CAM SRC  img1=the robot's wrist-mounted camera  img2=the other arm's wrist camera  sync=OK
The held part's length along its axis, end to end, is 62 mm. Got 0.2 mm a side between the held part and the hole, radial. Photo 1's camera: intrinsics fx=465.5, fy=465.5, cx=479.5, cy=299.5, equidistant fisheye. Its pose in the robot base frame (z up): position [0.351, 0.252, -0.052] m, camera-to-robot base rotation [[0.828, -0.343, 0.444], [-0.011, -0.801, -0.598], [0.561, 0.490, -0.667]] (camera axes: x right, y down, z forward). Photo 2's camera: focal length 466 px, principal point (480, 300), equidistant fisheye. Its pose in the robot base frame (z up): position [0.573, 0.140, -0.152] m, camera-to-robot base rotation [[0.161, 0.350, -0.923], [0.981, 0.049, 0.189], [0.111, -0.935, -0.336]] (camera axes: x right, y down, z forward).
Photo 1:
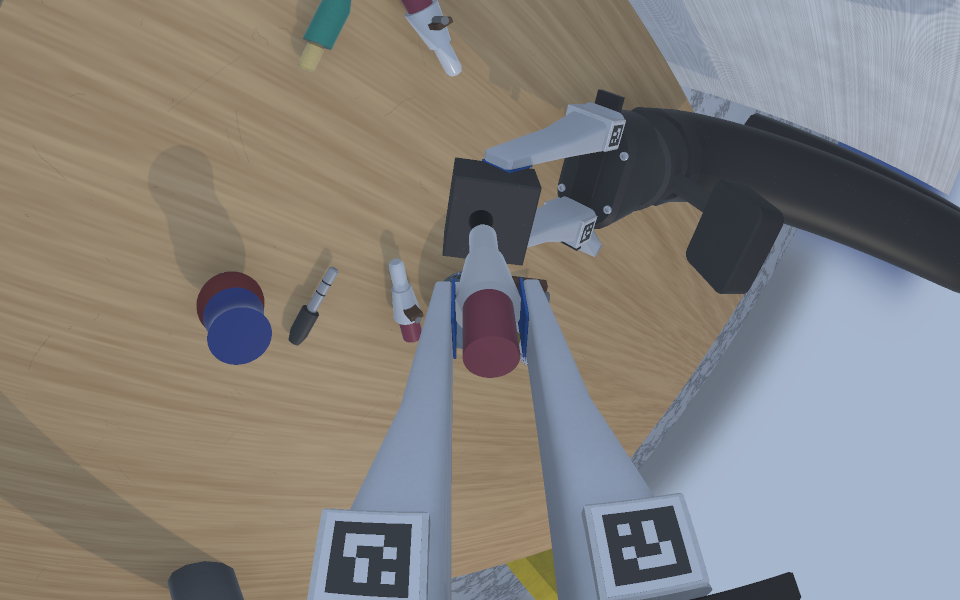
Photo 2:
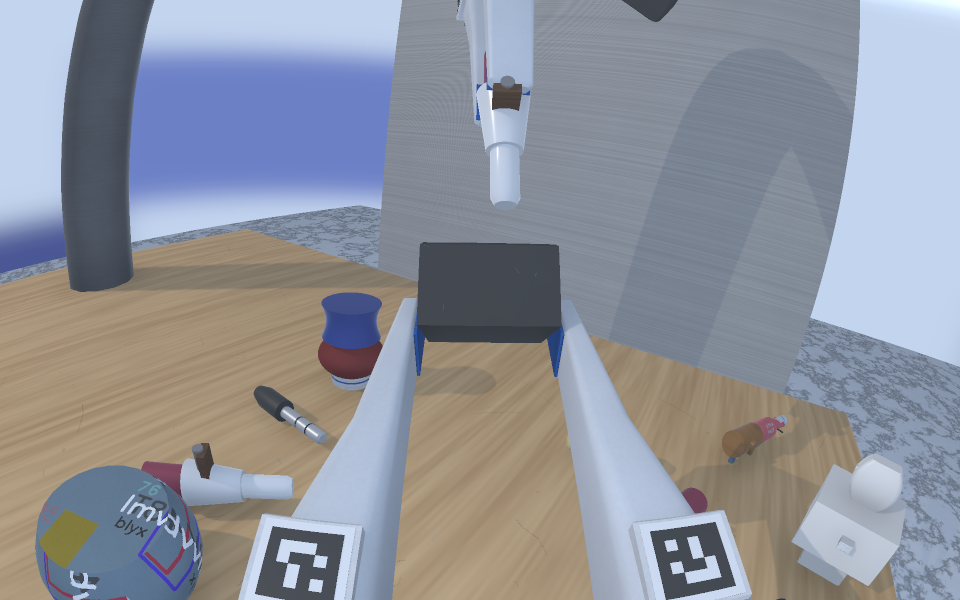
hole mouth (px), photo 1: (480, 221)
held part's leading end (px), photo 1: (482, 233)
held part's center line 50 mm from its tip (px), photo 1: (489, 324)
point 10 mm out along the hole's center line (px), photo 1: (481, 233)
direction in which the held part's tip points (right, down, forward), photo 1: [-0.03, -0.60, 0.80]
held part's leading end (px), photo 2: (505, 205)
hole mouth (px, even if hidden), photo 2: (488, 265)
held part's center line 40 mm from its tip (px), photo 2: (503, 102)
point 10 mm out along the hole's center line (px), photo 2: (488, 233)
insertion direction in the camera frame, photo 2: [-0.01, 0.98, -0.21]
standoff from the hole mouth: 20.0 mm
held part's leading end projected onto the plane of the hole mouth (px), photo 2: (505, 266)
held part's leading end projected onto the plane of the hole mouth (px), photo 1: (480, 208)
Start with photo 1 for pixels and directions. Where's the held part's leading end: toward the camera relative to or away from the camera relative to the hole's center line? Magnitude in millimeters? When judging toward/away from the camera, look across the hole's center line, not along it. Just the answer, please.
toward, 5.4 mm
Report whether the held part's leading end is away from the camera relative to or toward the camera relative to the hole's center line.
toward
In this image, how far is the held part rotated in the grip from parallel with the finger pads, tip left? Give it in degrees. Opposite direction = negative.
0
